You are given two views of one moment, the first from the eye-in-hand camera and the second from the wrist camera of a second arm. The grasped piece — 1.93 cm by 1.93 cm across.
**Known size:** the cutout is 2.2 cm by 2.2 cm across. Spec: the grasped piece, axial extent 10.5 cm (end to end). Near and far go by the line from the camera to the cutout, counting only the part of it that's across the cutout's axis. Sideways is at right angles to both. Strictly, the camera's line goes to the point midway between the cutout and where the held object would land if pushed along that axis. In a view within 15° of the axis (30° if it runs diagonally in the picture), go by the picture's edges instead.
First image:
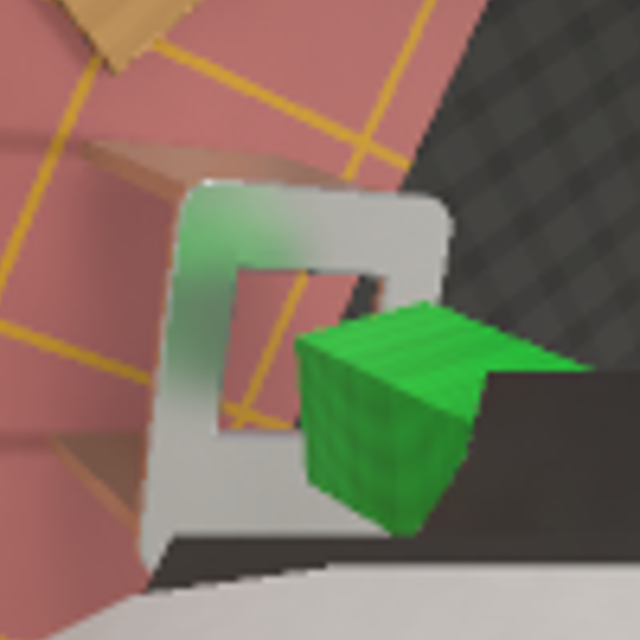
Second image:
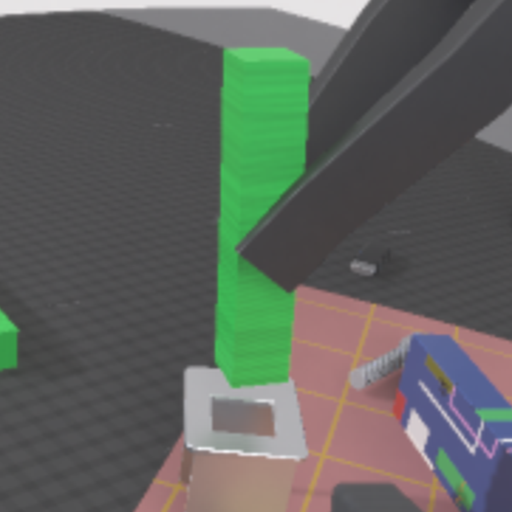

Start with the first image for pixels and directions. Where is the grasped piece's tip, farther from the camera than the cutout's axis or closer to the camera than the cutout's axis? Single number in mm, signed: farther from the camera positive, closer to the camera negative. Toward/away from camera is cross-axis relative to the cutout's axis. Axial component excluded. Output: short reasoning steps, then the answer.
The first image: leading end at [366, 390], cutout at [303, 355]
The second image: leading end at [250, 370], cutout at [243, 415]
Let g be the gap along the axis, d the offset away from the first image's camera, and s the offset downward in the first image
s ≈ -0.1 mm
In the first image it looks 9.1 mm out along the axis: 0.51 g + 0.86 d = 9.1
In the second image it looks 15.0 mm out along the axis: 0.85 g + 0.15 d + 0.5 s = 15.0
Solving: g = 17.7 mm, d = 0.1 mm
=> 0.1
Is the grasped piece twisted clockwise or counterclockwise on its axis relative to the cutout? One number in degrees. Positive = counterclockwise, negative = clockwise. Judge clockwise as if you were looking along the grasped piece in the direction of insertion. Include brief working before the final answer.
Across its leading end, its midline runs from [361, 318] to [371, 461]
Matched to the cutout, that would run from [378, 316] to [355, 464]
So it's rolled about 14° counterclockwise
=> 14
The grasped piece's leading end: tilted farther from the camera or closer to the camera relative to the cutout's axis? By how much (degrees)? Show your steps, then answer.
If it were straight, the grasped piece would be seen about 33° from end-on
It's seen about 38° from end-on
Its rear end leans 38 - 33 = 5° farther from the camera, so its leading end points closer to the camera
=> Closer, 5°
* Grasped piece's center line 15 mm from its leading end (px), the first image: [435, 425]
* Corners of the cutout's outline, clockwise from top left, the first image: [240, 271], [387, 278], [362, 433], [218, 434]
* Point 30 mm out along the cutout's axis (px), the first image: [413, 419]
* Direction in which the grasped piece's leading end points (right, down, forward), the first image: [-0.66, -0.34, 0.67]
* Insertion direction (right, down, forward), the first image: [-0.59, -0.34, 0.73]
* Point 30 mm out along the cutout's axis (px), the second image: [256, 338]
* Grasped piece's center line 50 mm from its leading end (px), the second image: [259, 230]
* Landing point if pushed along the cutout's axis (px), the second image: [243, 415]
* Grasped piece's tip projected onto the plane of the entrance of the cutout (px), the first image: [304, 354]
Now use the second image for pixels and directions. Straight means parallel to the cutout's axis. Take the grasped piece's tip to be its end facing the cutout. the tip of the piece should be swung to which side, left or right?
left
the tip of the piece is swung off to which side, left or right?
right
